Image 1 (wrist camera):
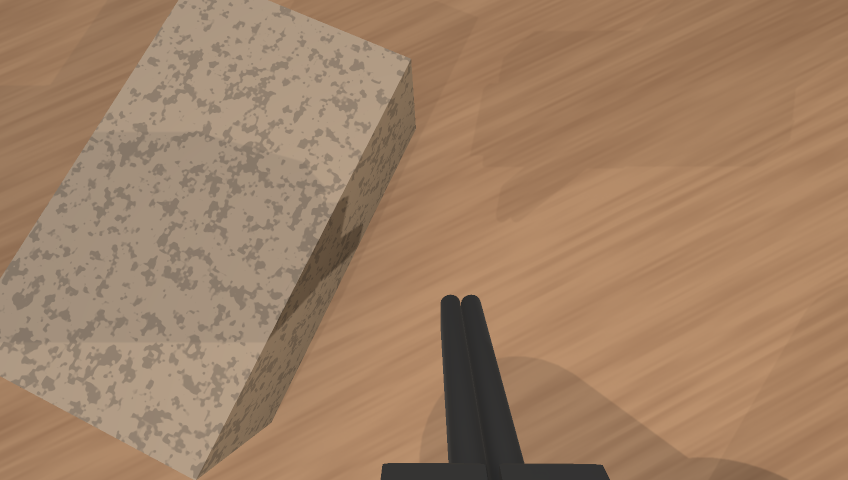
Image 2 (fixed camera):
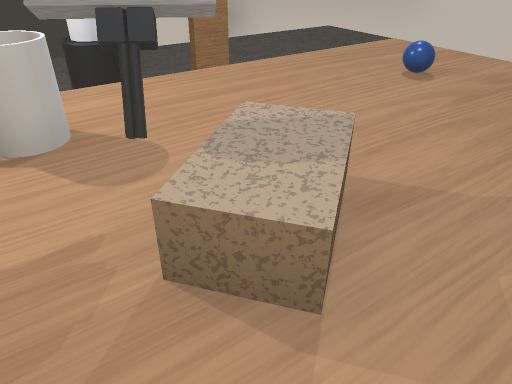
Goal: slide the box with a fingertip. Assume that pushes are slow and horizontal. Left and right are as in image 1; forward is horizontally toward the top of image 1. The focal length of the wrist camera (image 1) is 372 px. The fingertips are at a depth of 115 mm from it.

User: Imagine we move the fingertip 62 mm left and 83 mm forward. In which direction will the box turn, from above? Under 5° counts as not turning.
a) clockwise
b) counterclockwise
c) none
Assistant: b
